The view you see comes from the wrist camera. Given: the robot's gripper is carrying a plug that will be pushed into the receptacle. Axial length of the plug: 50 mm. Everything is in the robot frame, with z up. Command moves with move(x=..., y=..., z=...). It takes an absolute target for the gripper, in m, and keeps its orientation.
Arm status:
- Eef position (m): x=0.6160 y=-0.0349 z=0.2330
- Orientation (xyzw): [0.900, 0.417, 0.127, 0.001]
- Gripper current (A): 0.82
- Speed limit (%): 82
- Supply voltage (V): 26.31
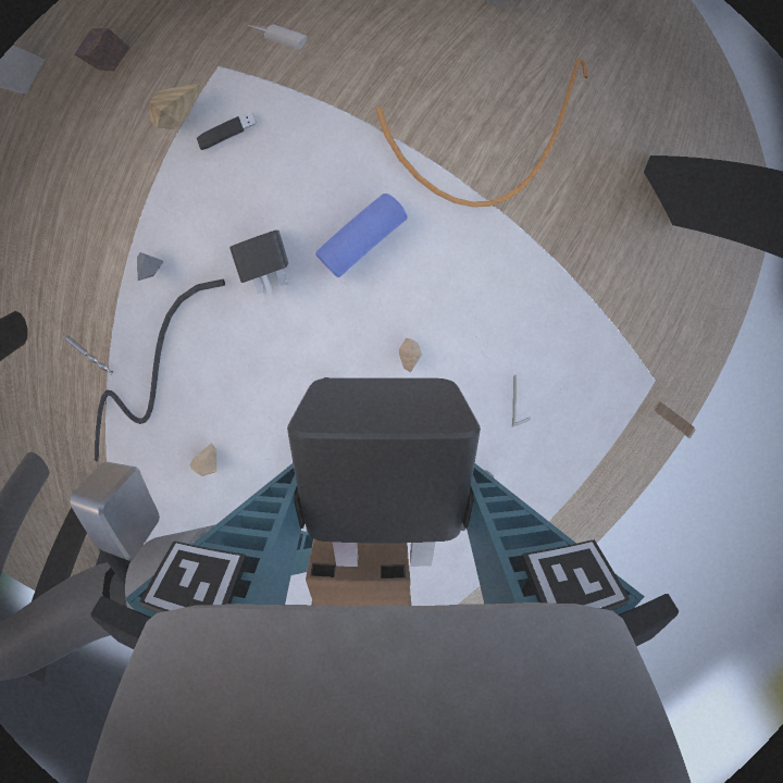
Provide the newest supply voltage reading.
26.31 V
